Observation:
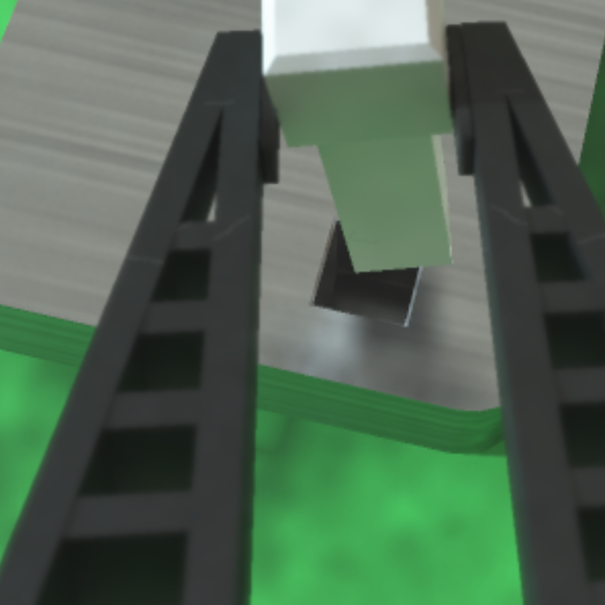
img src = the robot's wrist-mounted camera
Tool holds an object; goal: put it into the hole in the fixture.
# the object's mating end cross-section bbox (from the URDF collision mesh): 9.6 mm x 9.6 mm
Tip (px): [401, 224]
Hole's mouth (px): [370, 270]
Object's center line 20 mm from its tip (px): [380, 127]
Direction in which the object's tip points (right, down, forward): [0.05, 0.47, 0.88]
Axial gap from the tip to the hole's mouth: 12 mm
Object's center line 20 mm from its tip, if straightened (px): [408, 133]
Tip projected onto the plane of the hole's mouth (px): [398, 269]

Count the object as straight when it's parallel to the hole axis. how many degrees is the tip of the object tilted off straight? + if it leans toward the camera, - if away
+2°

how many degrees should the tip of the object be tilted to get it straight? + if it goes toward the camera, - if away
-2°

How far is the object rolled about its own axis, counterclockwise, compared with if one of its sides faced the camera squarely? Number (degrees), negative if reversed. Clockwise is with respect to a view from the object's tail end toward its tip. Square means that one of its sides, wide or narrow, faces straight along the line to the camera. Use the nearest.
-8

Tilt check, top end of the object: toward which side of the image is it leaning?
Left

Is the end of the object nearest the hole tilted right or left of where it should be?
right

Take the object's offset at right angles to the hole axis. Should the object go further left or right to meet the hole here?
left

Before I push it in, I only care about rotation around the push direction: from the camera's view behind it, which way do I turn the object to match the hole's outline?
Clockwise
